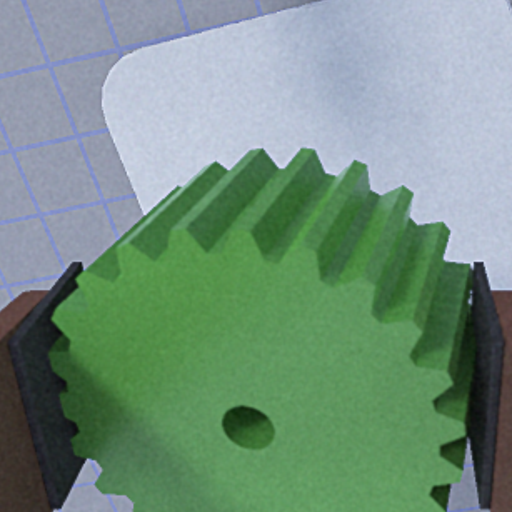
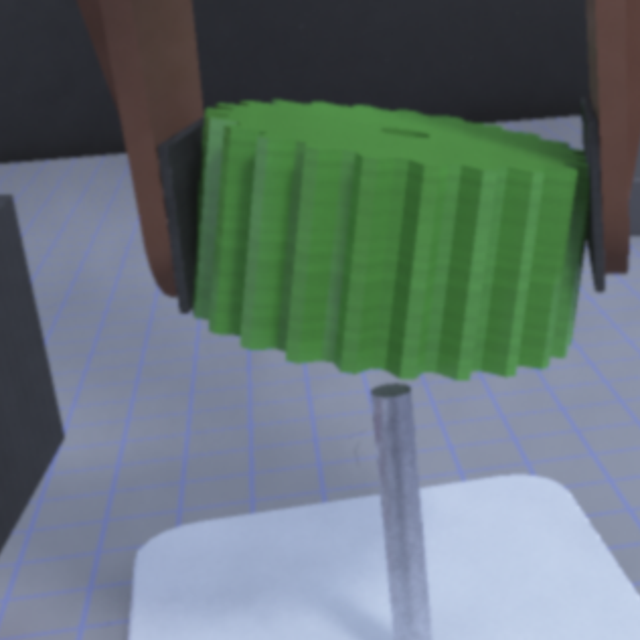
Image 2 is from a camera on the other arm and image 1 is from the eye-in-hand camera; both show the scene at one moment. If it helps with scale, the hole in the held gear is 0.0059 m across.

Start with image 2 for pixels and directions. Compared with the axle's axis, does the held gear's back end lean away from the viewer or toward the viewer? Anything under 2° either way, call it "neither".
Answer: neither

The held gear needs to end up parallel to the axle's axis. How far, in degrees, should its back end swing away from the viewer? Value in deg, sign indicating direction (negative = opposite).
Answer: -1

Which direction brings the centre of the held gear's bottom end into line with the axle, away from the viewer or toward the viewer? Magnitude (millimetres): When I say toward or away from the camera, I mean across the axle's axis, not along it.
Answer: 3.3 mm away

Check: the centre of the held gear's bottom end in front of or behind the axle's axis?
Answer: in front
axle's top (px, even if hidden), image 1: x=316, y=304
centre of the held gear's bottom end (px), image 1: x=306, y=319
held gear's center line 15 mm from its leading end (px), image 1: x=271, y=384
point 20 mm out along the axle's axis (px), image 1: x=304, y=380
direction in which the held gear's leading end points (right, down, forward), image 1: [0.19, -0.51, 0.84]
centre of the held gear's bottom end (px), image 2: x=384, y=319
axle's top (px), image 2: x=390, y=390
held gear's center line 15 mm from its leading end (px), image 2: x=398, y=199
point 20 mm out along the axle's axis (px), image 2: x=377, y=237
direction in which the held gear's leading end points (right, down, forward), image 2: [-0.14, 0.96, 0.24]
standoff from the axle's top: 10.4 mm
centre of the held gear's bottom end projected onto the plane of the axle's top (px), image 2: x=392, y=399
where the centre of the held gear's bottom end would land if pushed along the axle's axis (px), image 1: x=312, y=284
